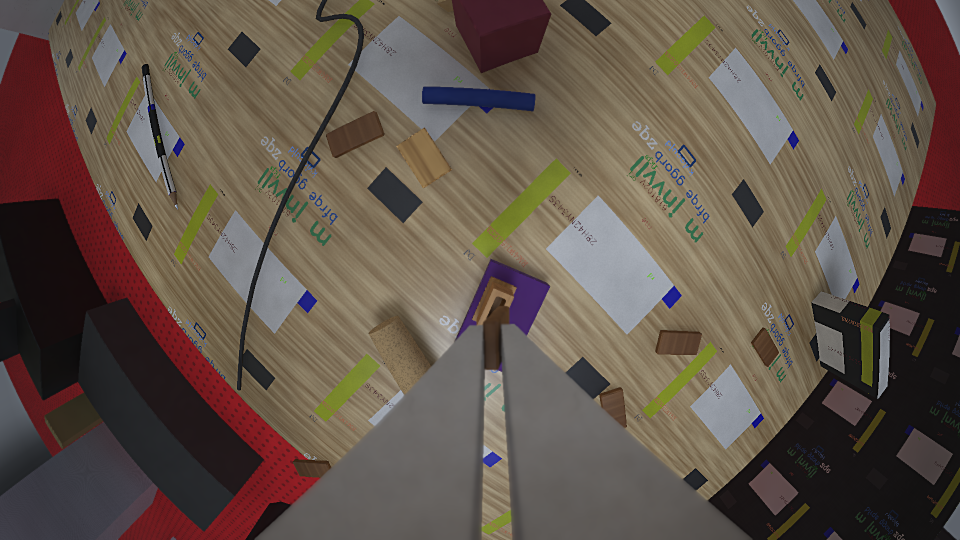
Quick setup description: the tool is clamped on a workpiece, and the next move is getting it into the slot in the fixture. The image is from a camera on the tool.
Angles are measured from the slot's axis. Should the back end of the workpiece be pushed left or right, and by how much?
Right, 9°
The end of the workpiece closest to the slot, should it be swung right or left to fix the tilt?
It should be swung left.
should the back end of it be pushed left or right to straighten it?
right
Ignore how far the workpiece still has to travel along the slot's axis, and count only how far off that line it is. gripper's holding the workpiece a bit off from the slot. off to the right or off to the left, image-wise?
to the right
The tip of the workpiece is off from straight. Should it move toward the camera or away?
toward
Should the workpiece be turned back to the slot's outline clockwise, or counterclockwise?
clockwise
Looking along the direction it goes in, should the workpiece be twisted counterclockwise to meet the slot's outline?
No.
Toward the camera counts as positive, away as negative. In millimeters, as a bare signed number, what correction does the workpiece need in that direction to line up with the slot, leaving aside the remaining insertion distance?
-5
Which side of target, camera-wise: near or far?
Near.
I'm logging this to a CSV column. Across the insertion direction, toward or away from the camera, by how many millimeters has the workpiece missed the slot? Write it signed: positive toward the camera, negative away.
5
